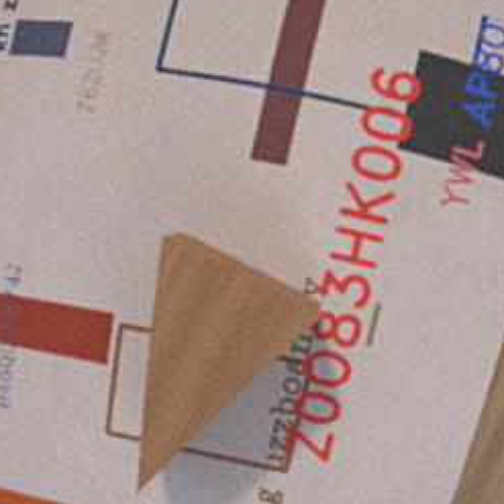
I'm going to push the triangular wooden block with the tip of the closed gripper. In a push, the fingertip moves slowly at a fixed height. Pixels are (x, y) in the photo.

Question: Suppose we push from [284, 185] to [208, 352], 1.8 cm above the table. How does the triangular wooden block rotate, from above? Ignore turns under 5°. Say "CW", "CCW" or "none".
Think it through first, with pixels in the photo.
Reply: In the photo, it goes mostly down.
The center of mass is at [210, 342].
The push's line passes through the center of mass.
Pushing down, through the center of mass, slides it with almost no turn.
Answer: none
